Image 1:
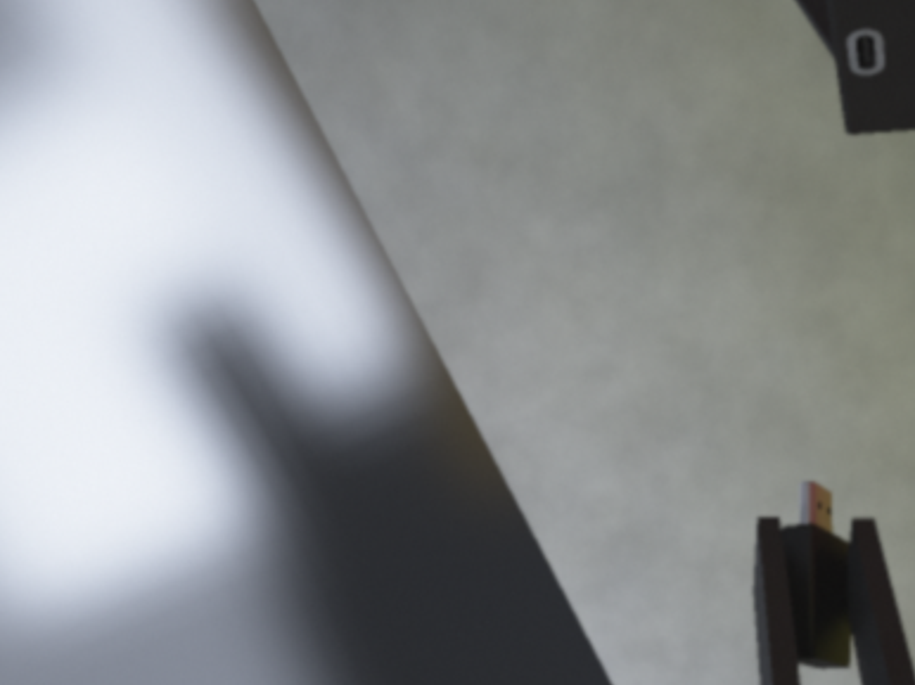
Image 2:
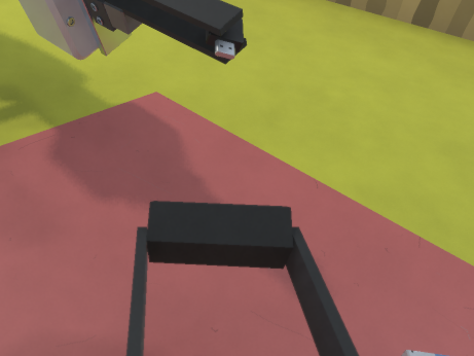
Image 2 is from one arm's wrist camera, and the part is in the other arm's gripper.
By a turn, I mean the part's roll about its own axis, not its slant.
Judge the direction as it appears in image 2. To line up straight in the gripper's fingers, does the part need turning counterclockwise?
Yes

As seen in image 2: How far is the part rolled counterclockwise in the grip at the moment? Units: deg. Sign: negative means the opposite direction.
-29

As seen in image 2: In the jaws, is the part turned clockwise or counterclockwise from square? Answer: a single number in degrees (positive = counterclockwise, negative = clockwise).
-29

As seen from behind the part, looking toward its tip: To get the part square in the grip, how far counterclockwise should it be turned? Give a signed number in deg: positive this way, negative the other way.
-29

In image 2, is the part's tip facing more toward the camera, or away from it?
Toward
